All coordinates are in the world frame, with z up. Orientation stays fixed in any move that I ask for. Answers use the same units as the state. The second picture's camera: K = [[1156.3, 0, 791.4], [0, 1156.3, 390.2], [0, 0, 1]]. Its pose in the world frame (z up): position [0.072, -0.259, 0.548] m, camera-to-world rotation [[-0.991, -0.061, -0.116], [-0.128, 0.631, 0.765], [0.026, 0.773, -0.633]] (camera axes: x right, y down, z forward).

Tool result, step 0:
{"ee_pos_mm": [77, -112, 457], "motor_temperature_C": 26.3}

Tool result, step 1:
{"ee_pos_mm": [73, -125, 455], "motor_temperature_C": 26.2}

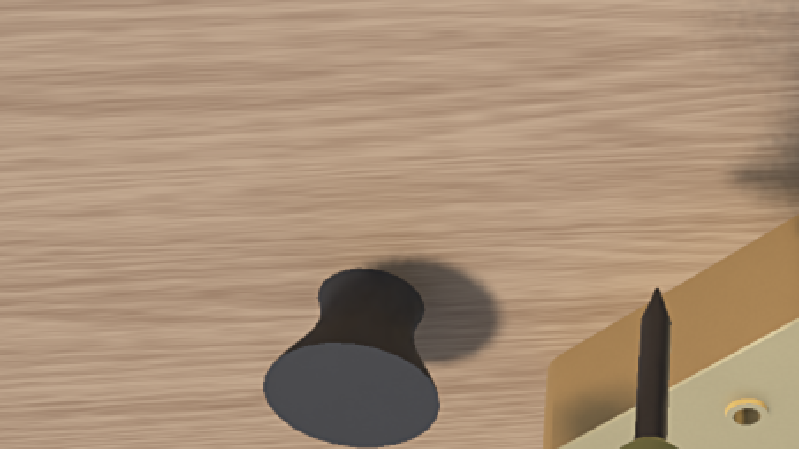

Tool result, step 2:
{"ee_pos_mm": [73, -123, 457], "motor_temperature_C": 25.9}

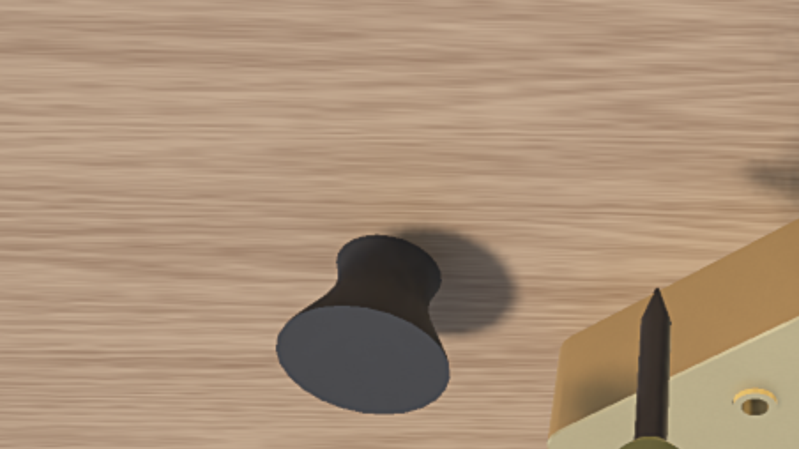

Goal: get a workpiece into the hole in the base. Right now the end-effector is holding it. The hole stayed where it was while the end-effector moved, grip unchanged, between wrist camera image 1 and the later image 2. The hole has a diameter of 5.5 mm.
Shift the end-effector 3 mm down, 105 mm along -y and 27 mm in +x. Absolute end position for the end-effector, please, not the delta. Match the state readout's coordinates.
[100, -228, 454]
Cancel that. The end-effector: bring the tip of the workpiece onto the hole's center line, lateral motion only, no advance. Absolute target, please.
[53, -84, 457]
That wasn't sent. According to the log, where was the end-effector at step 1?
[73, -125, 455]
